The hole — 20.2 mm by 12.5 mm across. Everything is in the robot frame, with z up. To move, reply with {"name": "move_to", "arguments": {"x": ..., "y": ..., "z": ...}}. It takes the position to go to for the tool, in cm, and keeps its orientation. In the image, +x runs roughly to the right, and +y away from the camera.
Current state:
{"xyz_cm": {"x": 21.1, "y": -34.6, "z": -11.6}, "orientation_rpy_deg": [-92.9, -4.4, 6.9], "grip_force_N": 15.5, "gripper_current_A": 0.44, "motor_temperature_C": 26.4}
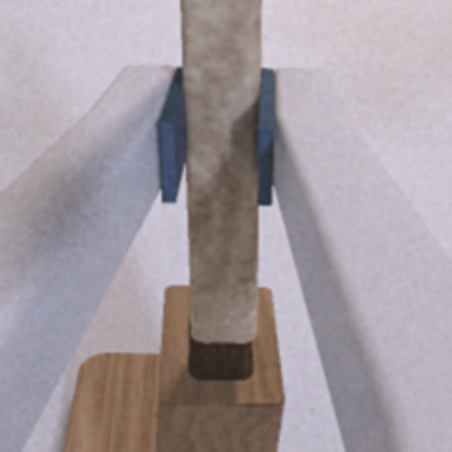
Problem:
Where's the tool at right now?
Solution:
{"x": 21.1, "y": -34.6, "z": -11.6}
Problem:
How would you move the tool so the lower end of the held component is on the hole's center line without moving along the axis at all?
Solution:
{"name": "move_to", "arguments": {"x": 21.0, "y": -34.2, "z": -11.6}}
